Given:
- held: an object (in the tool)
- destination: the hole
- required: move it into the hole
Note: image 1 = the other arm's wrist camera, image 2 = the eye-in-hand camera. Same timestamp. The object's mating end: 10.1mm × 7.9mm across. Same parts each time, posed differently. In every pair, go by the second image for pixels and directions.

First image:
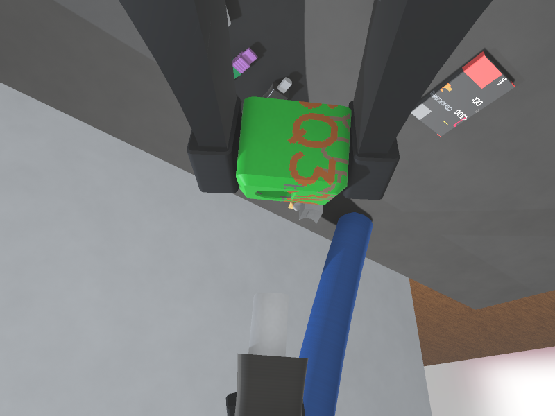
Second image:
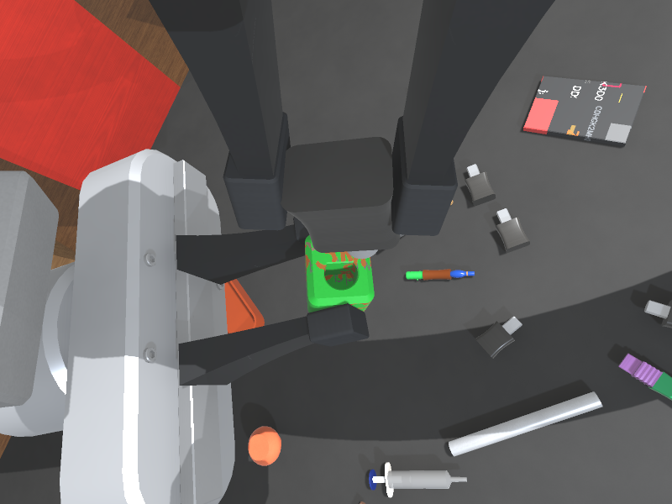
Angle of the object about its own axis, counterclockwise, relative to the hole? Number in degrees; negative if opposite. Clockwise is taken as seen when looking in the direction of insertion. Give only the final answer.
-5

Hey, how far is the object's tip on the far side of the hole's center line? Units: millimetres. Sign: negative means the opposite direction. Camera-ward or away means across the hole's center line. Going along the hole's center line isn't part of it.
2.6

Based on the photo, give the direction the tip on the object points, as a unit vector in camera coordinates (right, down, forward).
[0.19, 0.31, 0.93]

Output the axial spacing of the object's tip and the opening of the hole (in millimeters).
24.4 mm

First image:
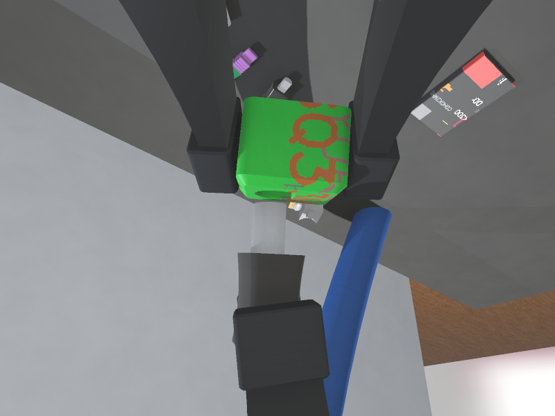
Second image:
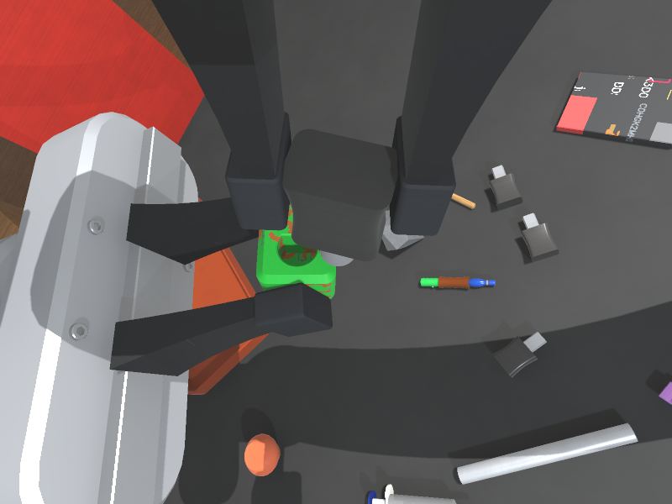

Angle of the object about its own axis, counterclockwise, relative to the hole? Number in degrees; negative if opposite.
-16

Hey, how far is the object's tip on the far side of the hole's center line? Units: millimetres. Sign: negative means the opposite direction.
-2.1

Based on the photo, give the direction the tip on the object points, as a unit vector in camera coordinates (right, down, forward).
[-0.01, 0.40, 0.92]

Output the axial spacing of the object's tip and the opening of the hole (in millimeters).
0.8 mm

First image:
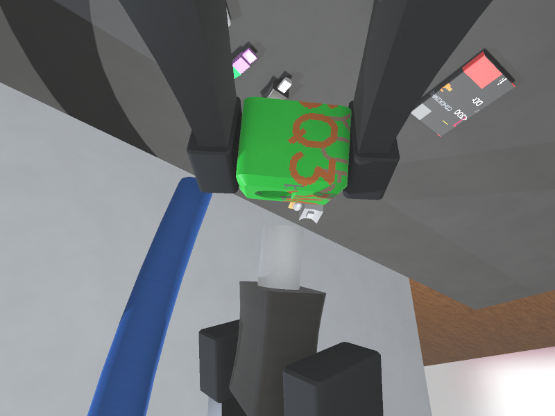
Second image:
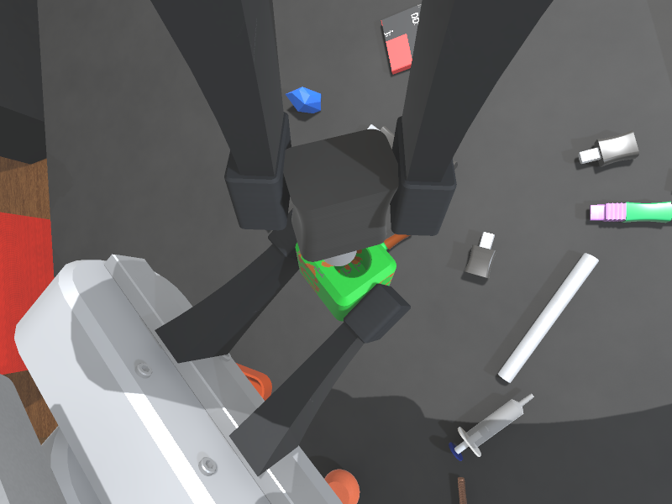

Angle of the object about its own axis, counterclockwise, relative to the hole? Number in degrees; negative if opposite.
-20

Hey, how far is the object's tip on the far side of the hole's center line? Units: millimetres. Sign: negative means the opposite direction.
-1.0

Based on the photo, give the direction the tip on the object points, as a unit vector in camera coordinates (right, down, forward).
[-0.01, 0.40, 0.92]

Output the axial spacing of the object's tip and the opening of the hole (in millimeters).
7.9 mm

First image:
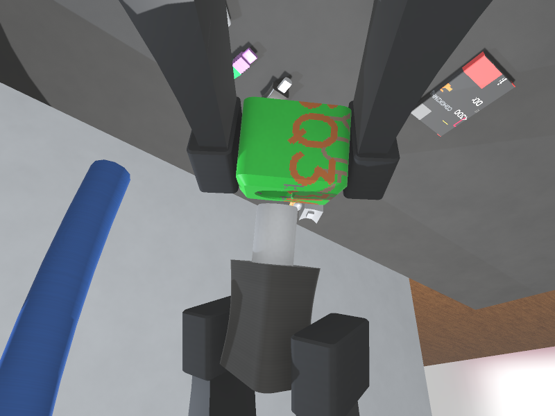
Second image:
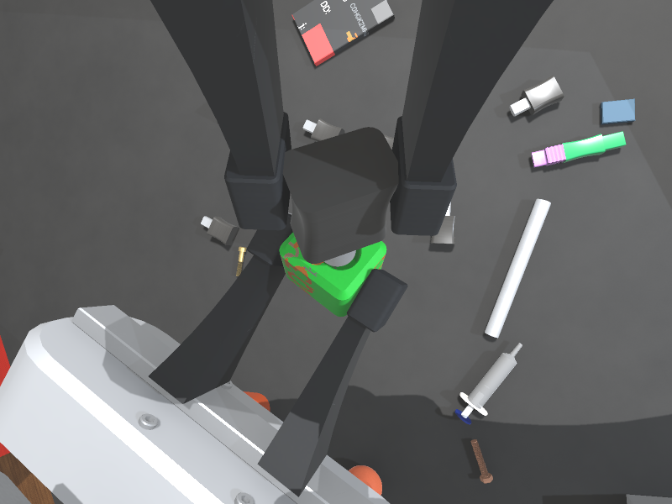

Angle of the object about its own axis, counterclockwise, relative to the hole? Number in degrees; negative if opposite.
-30

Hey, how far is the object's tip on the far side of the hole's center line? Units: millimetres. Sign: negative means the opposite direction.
-1.2

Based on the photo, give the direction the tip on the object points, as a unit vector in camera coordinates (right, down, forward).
[-0.02, 0.40, 0.92]

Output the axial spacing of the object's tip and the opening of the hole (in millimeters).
3.0 mm
